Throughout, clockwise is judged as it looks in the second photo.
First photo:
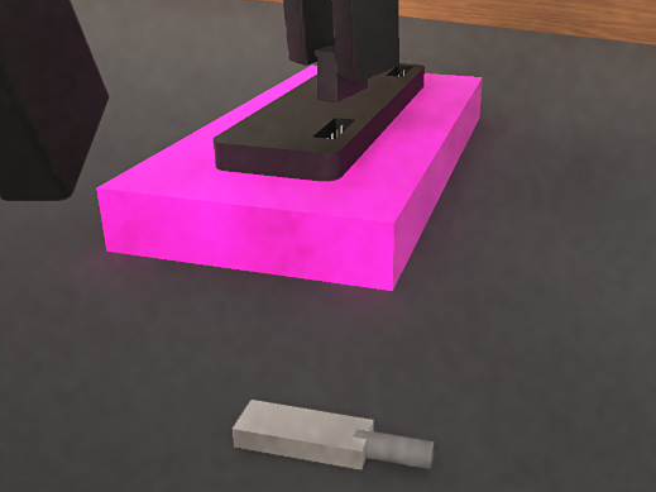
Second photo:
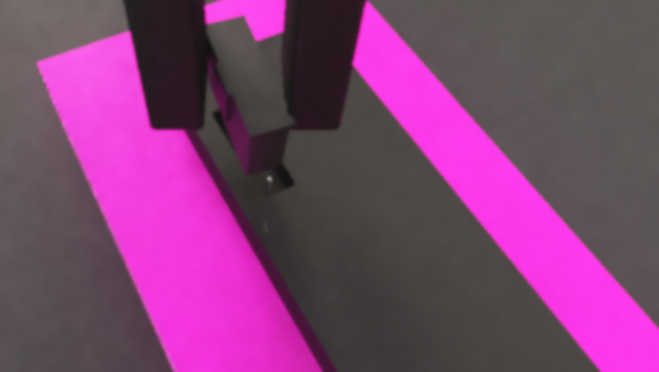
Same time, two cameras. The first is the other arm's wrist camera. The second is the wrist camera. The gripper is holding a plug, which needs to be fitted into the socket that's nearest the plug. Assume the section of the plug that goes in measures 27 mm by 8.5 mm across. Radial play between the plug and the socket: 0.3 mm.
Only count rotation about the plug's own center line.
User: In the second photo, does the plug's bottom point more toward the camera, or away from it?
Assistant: away
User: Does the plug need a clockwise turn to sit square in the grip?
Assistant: yes
